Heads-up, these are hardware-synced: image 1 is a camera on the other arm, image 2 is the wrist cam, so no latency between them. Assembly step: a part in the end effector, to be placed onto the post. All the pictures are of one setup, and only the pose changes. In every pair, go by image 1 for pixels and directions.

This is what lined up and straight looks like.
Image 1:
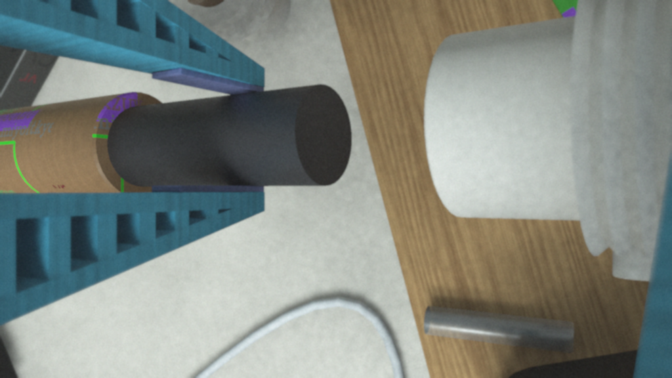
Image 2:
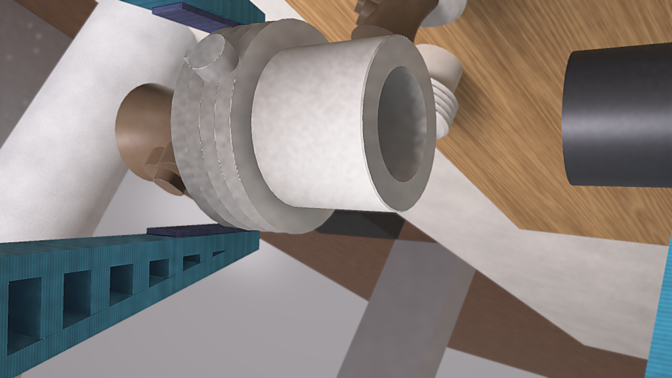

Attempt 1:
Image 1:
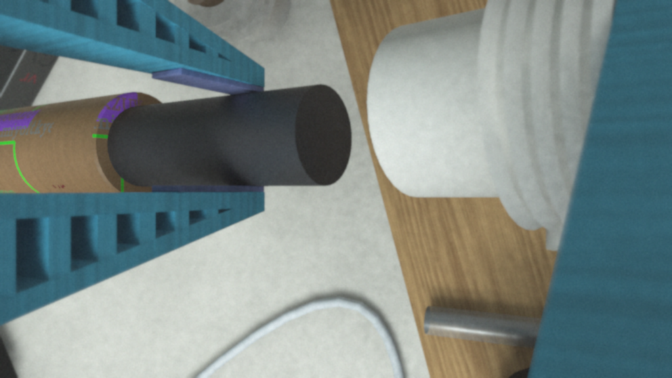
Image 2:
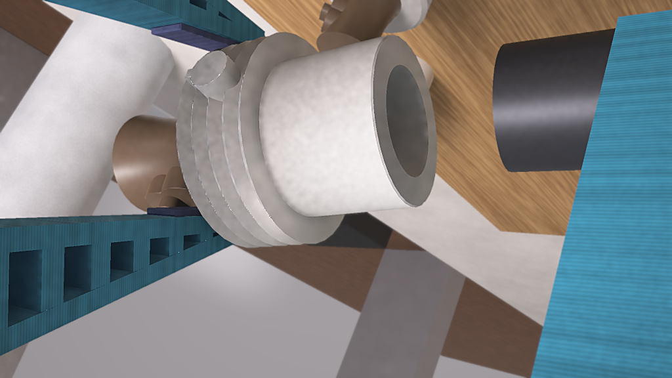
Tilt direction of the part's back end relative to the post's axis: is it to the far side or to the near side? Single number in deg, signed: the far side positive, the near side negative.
-5
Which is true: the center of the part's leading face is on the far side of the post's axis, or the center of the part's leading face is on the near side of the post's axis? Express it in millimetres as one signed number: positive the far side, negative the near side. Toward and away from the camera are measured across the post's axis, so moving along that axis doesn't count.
2.1
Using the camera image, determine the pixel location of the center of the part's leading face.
[415, 112]
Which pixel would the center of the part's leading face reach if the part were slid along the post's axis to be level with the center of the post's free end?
[329, 119]
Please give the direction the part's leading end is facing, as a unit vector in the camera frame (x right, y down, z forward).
[-0.79, 0.01, 0.62]
